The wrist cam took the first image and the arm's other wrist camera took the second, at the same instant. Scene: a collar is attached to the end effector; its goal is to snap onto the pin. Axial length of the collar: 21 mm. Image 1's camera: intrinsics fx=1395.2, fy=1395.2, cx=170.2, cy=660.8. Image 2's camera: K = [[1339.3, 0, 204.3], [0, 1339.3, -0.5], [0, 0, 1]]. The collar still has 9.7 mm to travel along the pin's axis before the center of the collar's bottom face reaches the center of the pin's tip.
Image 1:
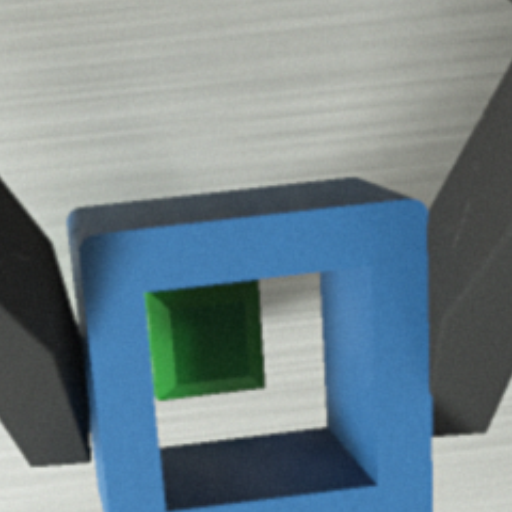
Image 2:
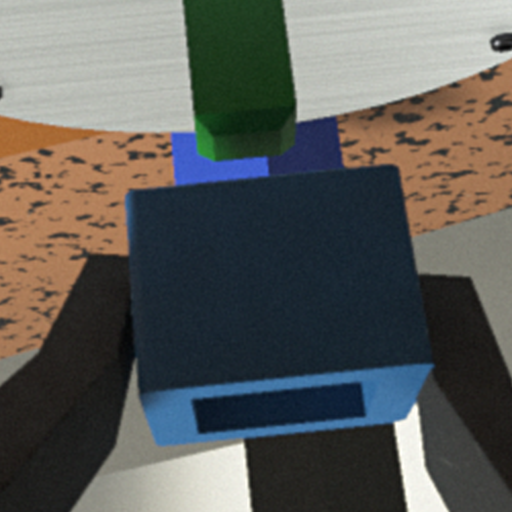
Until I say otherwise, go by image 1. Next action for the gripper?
It's lined up and straight, so guide it straight on.
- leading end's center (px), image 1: (227, 344)
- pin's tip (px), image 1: (210, 343)
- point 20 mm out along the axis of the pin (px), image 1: (241, 386)
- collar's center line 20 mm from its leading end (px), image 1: (264, 391)
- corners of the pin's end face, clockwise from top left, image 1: (169, 310), (244, 301), (249, 376), (176, 385)
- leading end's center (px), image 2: (261, 220)
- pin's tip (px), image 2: (247, 146)
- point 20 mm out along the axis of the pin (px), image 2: (267, 316)
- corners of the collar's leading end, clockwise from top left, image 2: (123, 189), (400, 161), (378, 247), (143, 271)
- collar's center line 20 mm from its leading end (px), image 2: (283, 402)
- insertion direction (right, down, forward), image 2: [-0.09, -0.88, 0.47]
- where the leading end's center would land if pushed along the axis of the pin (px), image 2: (252, 140)
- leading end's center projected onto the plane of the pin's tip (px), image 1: (213, 325)
